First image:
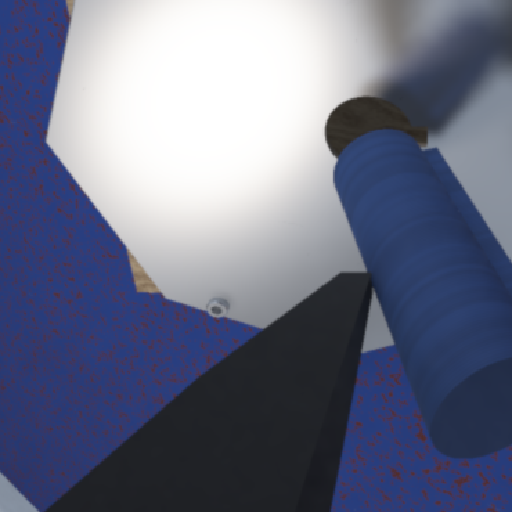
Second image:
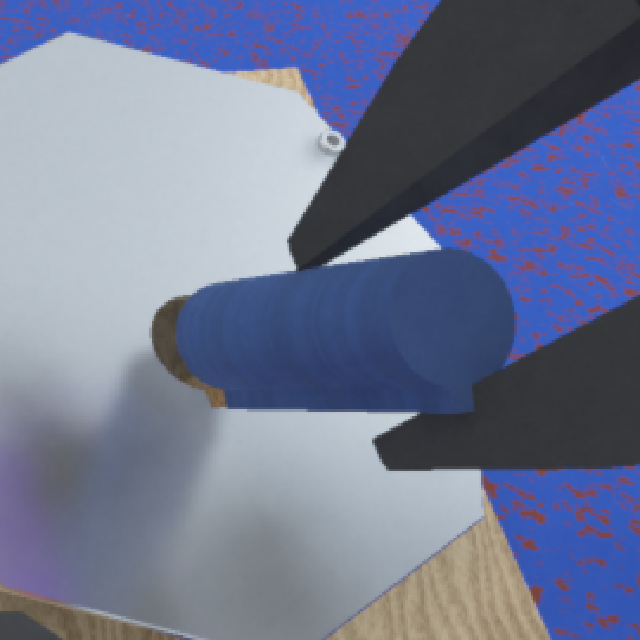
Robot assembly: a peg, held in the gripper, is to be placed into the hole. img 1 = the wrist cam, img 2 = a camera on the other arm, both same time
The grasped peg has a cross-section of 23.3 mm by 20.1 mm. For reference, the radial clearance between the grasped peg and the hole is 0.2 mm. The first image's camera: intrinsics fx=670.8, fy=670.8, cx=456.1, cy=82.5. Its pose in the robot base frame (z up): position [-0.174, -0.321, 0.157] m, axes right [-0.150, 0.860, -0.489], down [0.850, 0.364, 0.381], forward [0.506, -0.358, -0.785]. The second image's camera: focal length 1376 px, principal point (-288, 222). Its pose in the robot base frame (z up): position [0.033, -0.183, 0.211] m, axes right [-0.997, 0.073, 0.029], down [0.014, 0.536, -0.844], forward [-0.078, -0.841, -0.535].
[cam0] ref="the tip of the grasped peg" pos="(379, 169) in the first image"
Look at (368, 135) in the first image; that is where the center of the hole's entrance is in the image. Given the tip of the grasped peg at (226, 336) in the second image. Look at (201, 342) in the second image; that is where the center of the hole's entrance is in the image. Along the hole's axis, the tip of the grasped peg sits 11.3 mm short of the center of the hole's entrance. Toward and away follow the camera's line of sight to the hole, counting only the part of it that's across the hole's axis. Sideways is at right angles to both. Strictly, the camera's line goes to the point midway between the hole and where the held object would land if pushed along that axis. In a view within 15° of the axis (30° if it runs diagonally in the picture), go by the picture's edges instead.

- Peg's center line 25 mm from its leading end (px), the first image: (415, 244)
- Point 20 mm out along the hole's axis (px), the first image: (356, 186)
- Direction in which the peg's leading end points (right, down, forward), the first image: [-0.37, -0.45, 0.82]
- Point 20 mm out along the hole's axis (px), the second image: (248, 297)
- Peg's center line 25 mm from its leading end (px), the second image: (304, 329)
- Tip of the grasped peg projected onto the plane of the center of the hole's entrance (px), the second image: (200, 360)
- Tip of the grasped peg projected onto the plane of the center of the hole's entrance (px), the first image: (384, 141)
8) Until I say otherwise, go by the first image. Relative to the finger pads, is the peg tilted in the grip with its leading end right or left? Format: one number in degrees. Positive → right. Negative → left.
-21.5
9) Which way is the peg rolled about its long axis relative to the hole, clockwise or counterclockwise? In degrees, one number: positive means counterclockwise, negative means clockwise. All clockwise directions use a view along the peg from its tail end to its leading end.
1.9
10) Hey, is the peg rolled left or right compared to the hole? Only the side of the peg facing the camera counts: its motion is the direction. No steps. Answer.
Left
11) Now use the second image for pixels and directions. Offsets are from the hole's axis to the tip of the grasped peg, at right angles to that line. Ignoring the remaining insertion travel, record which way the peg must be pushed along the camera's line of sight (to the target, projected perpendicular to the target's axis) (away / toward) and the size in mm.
Away, 3.2 mm
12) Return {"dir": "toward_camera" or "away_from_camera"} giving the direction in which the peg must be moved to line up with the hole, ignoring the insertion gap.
{"dir": "away_from_camera"}
